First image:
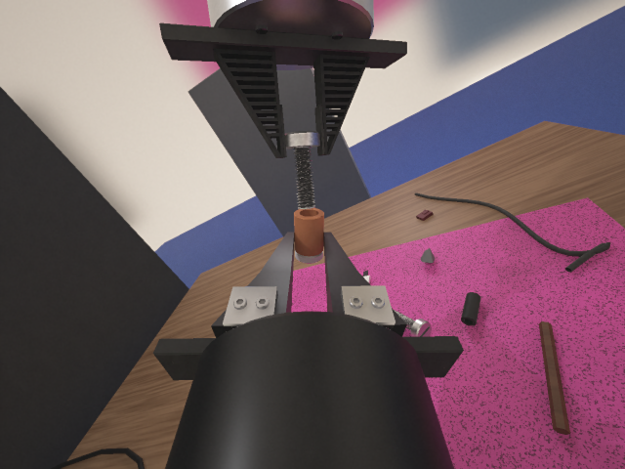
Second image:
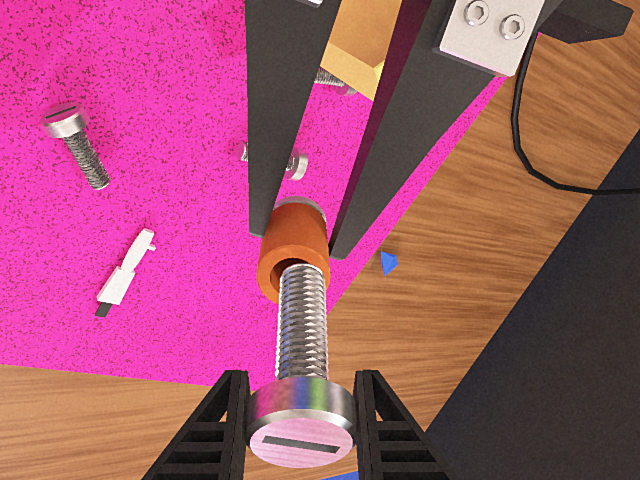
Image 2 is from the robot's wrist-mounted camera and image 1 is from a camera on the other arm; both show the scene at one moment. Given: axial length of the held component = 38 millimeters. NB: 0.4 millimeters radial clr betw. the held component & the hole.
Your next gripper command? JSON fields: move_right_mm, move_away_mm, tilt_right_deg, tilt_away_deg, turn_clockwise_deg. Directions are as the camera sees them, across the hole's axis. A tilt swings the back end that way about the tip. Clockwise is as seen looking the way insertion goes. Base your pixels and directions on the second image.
{"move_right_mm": -2.1, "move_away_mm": 2.8, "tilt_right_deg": 0, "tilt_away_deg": -13, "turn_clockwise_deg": 0}
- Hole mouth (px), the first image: (309, 212)
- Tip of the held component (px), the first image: (306, 208)
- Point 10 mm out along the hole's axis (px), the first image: (309, 195)
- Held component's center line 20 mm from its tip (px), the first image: (303, 170)
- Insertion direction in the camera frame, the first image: [0.00, 0.90, 0.45]
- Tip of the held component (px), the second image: (302, 277)
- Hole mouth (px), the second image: (293, 277)
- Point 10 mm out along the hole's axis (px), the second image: (292, 303)
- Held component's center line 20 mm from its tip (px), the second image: (302, 352)
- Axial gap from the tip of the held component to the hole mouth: 4.2 mm
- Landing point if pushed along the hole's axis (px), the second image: (302, 267)
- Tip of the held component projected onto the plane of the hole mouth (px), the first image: (306, 215)
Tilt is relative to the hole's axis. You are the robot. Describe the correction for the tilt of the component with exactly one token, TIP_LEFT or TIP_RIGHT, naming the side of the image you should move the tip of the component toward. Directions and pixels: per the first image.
TIP_LEFT
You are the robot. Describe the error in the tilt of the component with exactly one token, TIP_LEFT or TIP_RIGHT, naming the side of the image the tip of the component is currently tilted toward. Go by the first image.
TIP_RIGHT
